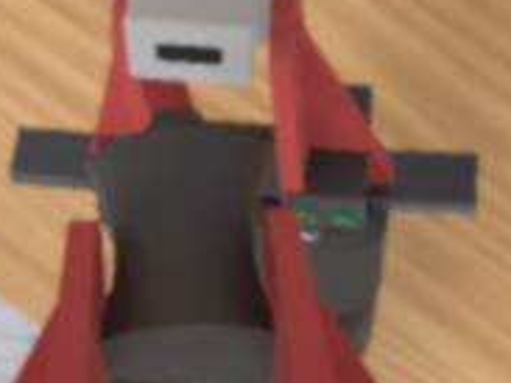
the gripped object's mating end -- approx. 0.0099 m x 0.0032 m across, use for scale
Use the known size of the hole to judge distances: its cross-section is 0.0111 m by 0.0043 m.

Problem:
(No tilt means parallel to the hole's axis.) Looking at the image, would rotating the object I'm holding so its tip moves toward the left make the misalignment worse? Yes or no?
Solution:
Yes
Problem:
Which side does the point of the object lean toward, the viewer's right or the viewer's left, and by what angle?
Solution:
The viewer's left, 11°
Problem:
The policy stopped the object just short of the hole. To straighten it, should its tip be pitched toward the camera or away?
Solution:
Its tip should be pitched away from the camera.
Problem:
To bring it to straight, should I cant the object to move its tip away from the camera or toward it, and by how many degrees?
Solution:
Tip away from the camera, 2°
